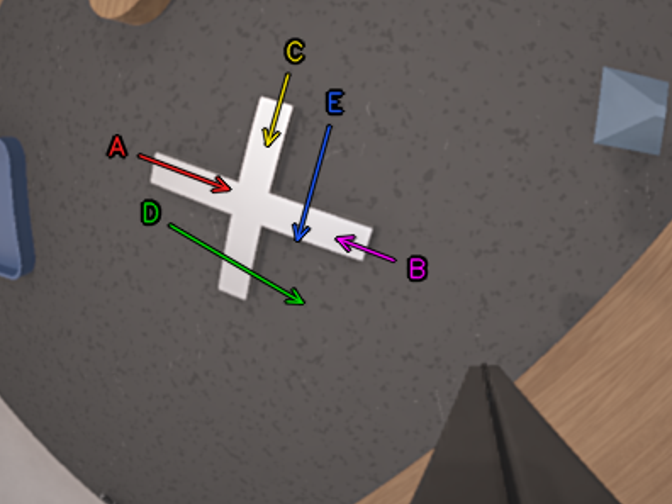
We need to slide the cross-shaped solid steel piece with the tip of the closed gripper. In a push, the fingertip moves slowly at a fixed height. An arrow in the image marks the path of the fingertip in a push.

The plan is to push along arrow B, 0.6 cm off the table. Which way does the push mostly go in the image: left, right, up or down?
left

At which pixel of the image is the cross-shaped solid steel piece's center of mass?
(253, 202)

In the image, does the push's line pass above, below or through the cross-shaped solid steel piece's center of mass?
Through it

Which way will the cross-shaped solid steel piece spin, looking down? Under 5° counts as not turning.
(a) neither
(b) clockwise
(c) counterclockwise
a
